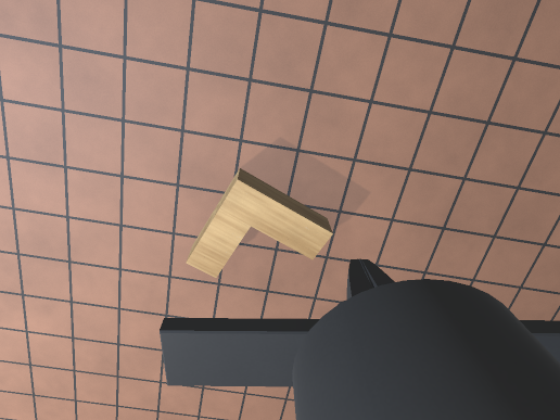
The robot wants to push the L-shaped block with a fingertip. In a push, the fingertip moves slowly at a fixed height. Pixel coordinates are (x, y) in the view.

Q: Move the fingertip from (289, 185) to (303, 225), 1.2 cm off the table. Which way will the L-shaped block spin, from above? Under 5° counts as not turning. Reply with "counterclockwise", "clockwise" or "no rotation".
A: clockwise
